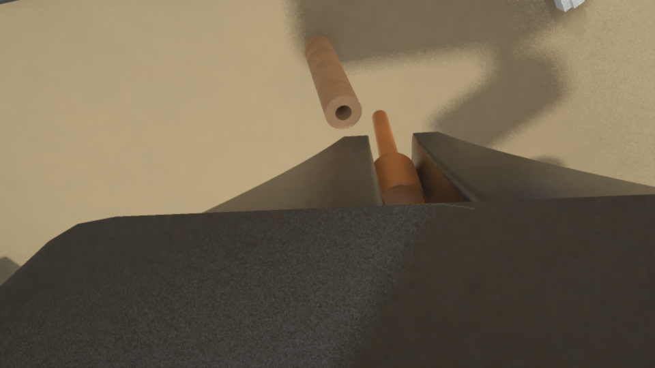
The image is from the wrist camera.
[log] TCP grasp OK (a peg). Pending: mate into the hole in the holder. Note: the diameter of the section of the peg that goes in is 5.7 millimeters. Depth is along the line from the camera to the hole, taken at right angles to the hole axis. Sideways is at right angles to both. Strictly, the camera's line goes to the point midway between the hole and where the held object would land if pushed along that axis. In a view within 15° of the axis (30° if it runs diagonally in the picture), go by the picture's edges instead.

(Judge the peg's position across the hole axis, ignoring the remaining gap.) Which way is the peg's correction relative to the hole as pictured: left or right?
Left
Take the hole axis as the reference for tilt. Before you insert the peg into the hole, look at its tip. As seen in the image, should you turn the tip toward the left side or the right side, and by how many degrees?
The left side, 5.8 degrees
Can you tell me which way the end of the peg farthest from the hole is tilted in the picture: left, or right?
Left
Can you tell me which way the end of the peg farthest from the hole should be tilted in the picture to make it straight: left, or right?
Right
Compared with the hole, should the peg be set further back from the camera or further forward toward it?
Further forward
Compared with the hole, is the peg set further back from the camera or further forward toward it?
Further back
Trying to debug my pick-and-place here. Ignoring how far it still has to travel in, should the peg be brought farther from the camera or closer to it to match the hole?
Closer
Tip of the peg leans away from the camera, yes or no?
Yes
